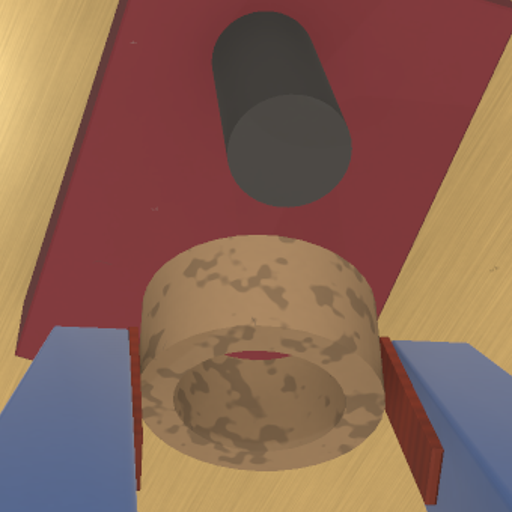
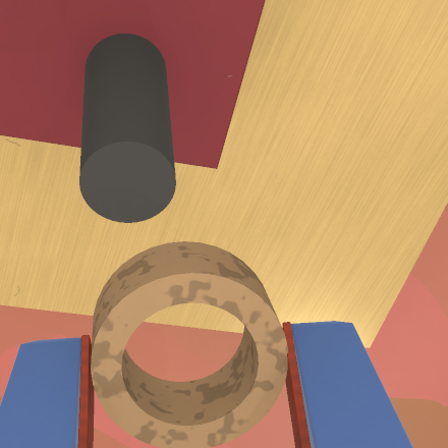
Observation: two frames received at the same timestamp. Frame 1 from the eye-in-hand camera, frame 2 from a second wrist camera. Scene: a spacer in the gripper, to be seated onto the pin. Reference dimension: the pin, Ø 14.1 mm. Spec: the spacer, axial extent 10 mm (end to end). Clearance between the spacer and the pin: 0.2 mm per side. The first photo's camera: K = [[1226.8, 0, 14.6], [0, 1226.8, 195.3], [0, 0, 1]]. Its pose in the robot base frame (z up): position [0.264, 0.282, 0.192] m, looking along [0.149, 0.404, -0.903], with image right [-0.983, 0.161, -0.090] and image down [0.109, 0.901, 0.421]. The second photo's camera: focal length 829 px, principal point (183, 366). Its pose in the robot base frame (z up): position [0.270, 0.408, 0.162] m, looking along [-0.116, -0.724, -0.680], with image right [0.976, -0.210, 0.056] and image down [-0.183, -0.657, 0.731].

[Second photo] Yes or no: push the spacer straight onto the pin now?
No. Swing the spacer's tail end 20.2° away from the camera, pivoting on its leading end. Shift the spacer 6.2 mm left and 2.5 mm away from the camera. Then slide it straight on.
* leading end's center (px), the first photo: (257, 311)
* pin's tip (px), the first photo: (289, 152)
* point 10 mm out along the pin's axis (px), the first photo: (299, 188)
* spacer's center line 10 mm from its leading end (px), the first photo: (258, 400)
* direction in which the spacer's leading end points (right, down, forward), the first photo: [0.13, -0.70, 0.70]
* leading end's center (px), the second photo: (182, 326)
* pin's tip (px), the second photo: (127, 183)
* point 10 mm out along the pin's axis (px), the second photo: (128, 226)
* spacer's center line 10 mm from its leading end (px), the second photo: (190, 365)
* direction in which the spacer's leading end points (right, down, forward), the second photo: [-0.08, -0.45, 0.89]
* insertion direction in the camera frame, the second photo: [-0.06, -0.73, 0.68]
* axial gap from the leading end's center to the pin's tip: 32.7 mm
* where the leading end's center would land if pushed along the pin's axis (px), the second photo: (170, 167)
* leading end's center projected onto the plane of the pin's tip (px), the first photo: (232, 168)

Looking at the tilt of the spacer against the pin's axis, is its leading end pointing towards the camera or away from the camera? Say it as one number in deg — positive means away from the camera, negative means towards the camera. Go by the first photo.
-18.7

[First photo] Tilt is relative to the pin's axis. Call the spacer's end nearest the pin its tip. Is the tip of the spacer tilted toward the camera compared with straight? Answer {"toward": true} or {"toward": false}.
{"toward": true}
